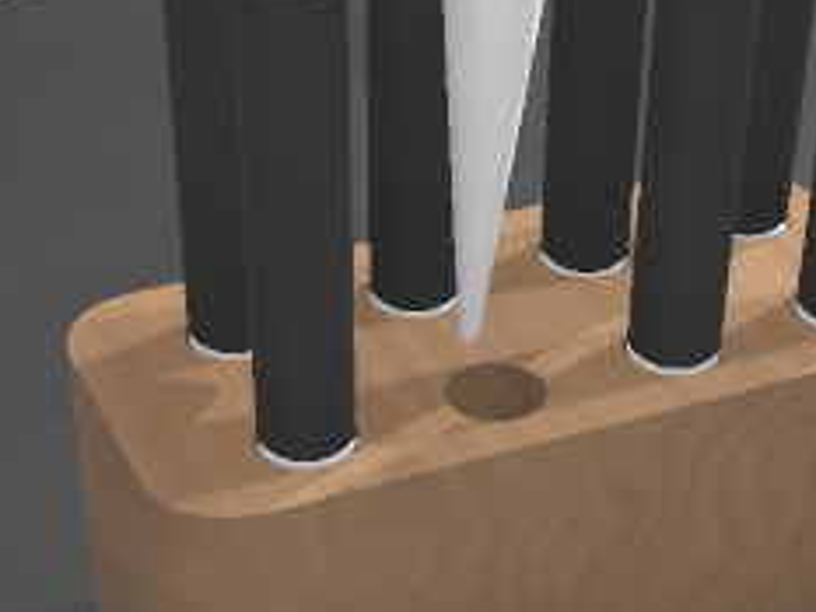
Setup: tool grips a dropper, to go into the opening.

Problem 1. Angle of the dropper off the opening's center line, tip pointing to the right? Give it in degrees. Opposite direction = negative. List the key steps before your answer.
Tip at (468, 335)
30 mm back along its center line: (485, 101)
If it were straight, that would be at (474, 100)
The difference has a component of 11.6 px to the right
At about 9.3 px/mm, that's 11.6 / 9.3 = 1.2 mm
Its top leans asin(1.2 / 30) = 2° that way, so its tip points to the left
Answer: -2
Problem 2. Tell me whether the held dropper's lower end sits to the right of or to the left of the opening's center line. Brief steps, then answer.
Tip at (468, 335), opening at (495, 391)
Gap along the axis ≈ 7.0 mm
Pushed straight in, it lands at (467, 385)
Its miss has a component of 28.4 px to the left
Scale that way ≈ 8.44 px/mm
Offset = 28.4 / 8.44 = 3.4 mm
Answer: left
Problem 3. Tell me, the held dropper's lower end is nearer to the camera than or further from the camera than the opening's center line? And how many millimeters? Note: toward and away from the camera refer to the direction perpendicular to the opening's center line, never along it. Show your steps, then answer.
Tip at (468, 335), opening at (495, 391)
Gap along the axis ≈ 7.0 mm
Pushed straight in, it lands at (467, 385)
Its miss has a component of 5.1 px further from the camera
Scale that way ≈ 4.78 px/mm
Offset = 5.1 / 4.78 = 1.1 mm
Answer: 1.1 mm further
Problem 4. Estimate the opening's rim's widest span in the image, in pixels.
103
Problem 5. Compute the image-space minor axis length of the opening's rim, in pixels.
59
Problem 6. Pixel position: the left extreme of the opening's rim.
(443, 390)
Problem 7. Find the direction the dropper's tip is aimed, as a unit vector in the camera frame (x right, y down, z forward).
[-0.06, 0.76, 0.65]
